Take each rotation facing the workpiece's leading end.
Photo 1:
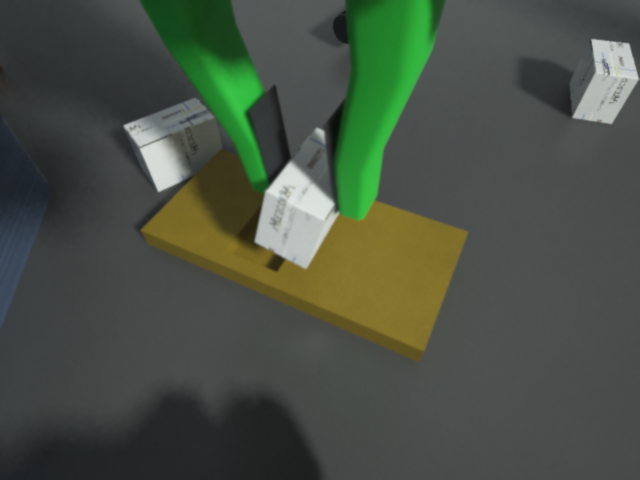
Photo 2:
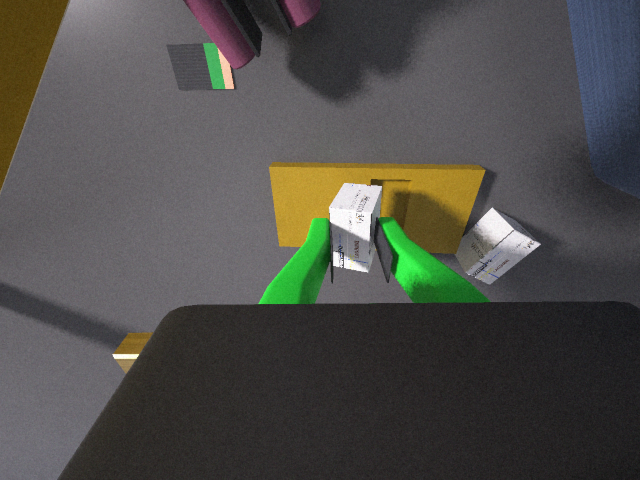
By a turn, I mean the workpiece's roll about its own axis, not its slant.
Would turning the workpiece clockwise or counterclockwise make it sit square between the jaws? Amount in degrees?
4 deg counterclockwise
